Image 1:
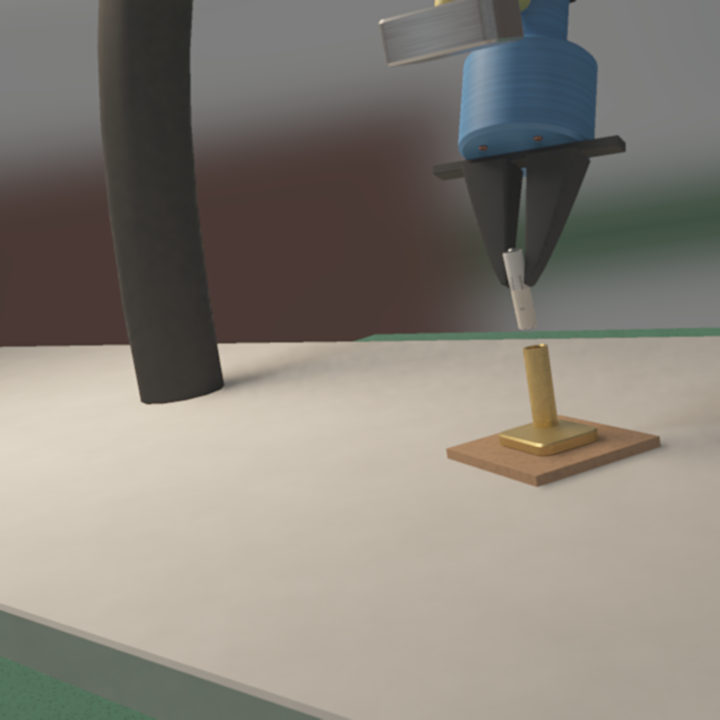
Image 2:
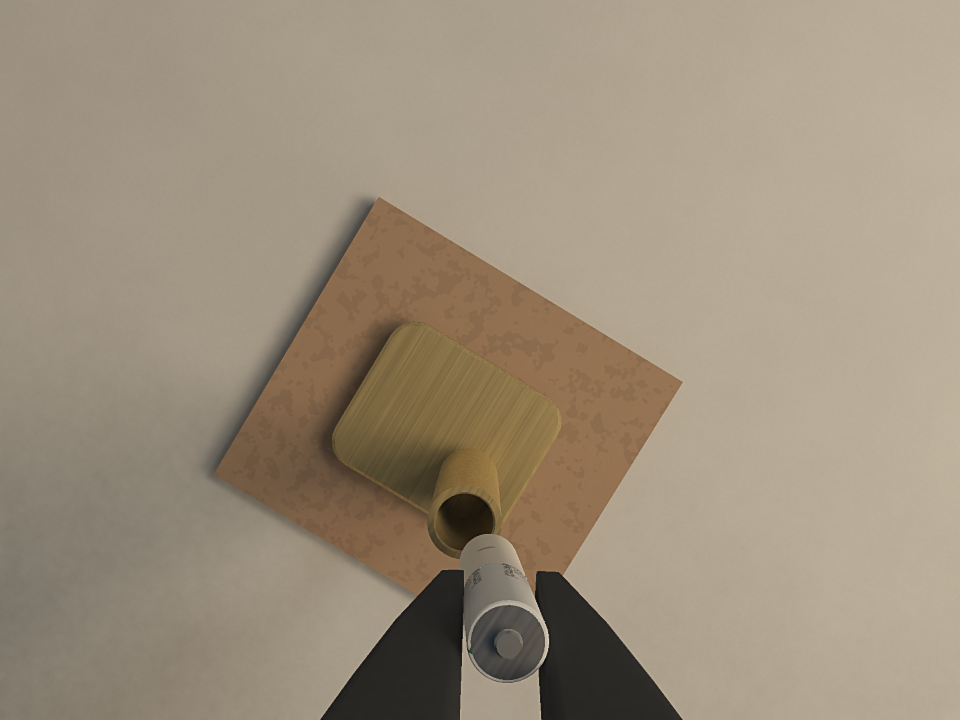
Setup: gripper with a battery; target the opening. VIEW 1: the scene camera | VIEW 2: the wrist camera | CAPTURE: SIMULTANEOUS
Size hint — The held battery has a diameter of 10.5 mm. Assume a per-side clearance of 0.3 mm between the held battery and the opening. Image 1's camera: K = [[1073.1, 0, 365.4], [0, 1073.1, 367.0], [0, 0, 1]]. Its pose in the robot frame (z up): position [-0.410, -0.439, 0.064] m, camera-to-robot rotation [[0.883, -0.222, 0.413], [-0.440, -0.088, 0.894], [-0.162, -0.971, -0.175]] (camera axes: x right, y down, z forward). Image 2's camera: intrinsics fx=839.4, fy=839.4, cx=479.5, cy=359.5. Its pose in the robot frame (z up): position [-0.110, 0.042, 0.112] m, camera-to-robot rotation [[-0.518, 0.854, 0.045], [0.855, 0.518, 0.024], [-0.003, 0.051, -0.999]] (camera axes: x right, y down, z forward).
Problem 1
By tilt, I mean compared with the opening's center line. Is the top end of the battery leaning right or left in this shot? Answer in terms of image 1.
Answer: Left.
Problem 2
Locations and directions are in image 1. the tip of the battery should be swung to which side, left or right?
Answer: left
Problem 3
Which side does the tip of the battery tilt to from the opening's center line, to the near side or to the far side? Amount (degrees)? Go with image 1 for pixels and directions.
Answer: far side, 2 deg
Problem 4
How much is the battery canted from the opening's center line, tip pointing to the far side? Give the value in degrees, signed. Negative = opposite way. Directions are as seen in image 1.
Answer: 2
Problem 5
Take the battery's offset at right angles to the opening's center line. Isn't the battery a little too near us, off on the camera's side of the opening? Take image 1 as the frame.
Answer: No
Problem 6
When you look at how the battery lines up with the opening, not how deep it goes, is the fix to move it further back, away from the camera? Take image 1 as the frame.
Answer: No
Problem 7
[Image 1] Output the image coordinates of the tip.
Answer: [528, 326]
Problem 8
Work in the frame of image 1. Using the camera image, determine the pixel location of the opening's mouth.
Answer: [535, 346]
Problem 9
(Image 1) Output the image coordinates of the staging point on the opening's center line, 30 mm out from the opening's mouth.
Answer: [527, 294]
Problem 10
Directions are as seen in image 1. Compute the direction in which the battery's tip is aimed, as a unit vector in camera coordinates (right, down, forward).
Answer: [0.23, 0.95, 0.20]
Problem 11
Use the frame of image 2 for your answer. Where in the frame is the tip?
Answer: [488, 562]
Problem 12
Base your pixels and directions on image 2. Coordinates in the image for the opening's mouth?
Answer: [464, 522]
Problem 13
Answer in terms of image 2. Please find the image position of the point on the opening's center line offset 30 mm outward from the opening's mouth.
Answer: [460, 569]
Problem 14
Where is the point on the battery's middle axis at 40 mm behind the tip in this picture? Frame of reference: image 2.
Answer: [505, 632]
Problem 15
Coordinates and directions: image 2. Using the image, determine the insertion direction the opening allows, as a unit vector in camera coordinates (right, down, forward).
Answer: [0.00, -0.05, 1.00]
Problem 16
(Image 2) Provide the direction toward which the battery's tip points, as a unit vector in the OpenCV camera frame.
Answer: [-0.04, 0.01, 1.00]
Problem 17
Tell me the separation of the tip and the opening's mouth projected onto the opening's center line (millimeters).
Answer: 11 mm
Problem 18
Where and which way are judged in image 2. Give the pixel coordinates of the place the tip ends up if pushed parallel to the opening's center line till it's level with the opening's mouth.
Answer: [488, 546]
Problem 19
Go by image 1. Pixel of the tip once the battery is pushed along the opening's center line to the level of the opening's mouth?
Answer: [530, 345]
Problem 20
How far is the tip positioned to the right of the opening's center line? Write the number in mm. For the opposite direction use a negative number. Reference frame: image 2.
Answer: 5
